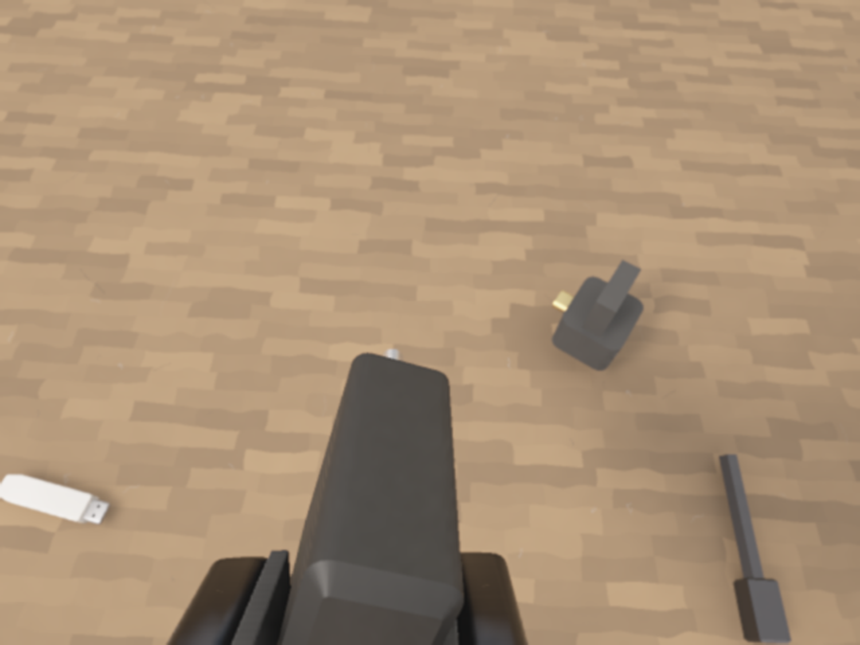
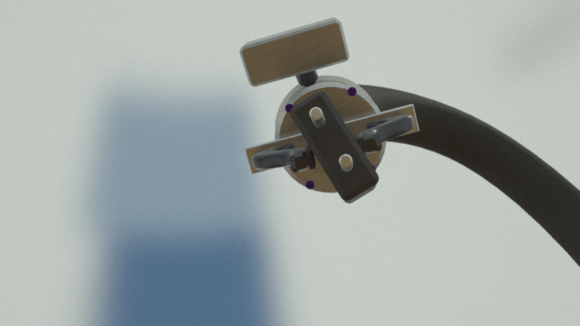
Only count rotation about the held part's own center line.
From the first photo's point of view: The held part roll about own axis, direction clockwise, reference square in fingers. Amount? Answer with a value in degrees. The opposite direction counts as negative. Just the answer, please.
17
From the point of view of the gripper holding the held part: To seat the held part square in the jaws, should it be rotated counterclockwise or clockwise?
counterclockwise
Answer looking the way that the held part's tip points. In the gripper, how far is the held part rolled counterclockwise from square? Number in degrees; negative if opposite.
-17
